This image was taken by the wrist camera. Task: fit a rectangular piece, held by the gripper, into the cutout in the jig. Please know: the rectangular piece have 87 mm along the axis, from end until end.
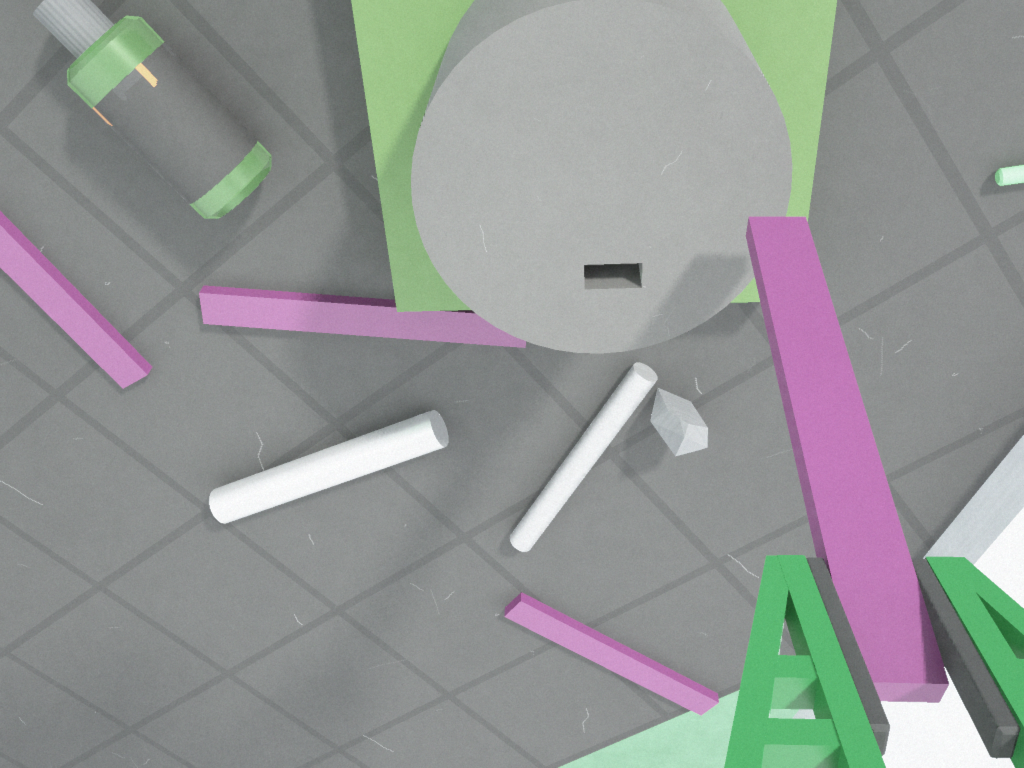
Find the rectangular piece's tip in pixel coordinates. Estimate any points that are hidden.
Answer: (775, 226)
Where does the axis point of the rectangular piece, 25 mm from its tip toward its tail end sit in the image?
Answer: (799, 319)
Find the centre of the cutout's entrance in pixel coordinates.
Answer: (613, 276)
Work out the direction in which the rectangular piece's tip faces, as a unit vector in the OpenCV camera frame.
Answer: [0.05, -0.69, 0.72]
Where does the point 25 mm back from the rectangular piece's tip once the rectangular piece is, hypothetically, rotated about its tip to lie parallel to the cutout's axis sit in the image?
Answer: (805, 300)
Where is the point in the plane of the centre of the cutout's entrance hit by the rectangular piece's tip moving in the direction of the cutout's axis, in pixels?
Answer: (766, 204)
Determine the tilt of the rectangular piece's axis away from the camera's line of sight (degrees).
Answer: 36°
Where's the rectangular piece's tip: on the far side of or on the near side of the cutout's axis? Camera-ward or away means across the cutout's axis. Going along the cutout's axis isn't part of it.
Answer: near side
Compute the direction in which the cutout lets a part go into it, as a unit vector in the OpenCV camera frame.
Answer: [0.04, -0.58, 0.81]
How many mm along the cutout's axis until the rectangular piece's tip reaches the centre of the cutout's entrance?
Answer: 8.9 mm
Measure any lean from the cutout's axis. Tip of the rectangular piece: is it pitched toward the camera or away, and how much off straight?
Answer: Toward, 8°
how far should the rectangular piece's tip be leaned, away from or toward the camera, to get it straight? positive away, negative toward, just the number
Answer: +8°
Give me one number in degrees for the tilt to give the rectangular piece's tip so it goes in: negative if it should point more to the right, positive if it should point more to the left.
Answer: +3°
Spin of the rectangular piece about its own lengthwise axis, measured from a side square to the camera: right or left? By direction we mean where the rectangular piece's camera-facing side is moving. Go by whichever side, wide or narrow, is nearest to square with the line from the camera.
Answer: right
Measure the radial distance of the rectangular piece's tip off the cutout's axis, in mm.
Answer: 30.6 mm
